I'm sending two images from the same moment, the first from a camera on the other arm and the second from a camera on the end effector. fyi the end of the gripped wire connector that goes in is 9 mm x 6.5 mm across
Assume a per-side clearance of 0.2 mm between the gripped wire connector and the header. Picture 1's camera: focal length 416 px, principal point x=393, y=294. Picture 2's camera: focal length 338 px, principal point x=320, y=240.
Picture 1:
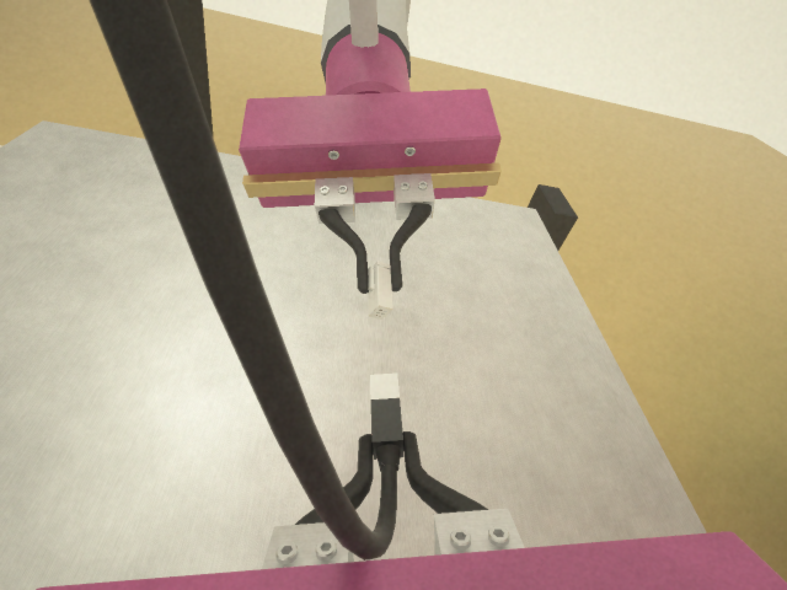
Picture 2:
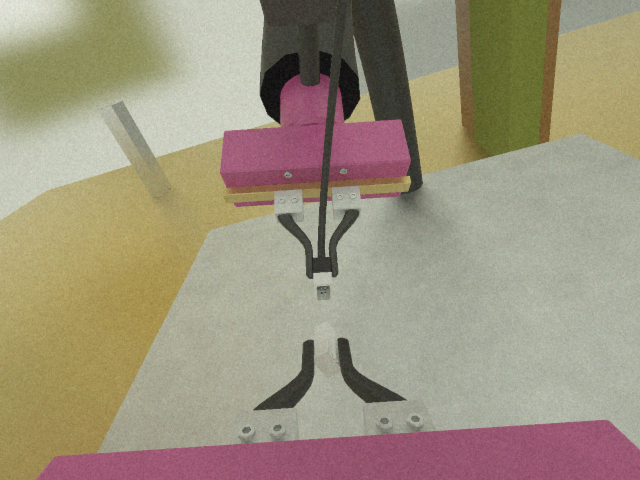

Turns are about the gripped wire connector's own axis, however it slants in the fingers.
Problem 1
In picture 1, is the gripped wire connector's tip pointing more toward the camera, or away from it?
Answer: Toward
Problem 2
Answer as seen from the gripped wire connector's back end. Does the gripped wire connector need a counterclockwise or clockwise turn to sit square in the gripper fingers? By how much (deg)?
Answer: Clockwise, 31°
